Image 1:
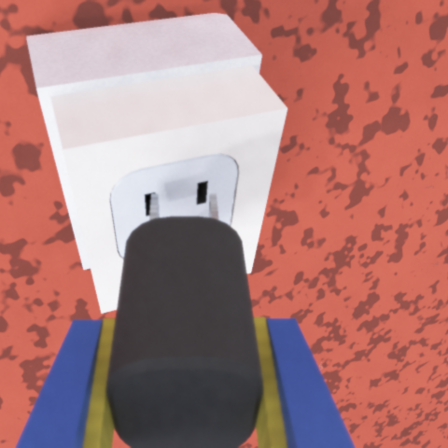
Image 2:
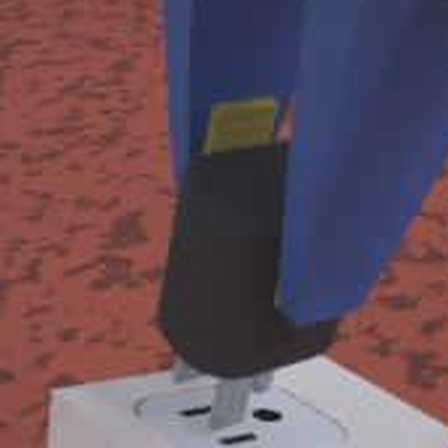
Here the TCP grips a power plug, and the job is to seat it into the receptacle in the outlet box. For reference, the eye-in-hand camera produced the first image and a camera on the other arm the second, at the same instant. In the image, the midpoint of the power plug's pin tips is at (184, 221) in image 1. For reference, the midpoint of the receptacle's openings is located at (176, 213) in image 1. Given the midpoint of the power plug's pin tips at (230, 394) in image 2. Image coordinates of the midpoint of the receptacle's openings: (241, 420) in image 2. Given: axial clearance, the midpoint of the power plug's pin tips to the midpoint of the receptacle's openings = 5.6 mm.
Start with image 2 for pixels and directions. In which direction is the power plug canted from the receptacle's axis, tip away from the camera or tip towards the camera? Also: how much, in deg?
away, 18.9°

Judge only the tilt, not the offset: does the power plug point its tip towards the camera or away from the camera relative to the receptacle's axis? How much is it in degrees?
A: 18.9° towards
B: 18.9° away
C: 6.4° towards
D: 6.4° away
B

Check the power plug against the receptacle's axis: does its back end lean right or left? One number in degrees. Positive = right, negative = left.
+5.1

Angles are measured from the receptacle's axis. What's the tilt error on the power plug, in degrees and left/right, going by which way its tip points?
5.1° left

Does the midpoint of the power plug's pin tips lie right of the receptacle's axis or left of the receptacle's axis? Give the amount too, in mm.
left, 2.5 mm

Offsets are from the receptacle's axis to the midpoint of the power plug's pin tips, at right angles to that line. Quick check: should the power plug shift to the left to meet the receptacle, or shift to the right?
It should shift to the right.

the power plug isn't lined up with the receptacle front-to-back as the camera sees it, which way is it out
forward, toward the camera

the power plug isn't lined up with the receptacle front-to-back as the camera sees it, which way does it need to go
back, away from the camera
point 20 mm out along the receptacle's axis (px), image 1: (204, 278)
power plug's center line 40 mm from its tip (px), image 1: (184, 381)
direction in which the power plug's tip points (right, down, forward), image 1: [-0.01, -0.66, 0.75]
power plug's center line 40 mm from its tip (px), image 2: (273, 211)
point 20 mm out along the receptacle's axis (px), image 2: (254, 317)
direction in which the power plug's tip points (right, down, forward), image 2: [-0.21, 0.81, 0.55]
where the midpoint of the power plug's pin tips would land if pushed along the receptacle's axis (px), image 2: (227, 423)
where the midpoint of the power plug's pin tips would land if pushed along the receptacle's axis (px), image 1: (176, 204)

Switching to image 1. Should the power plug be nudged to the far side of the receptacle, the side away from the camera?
Yes
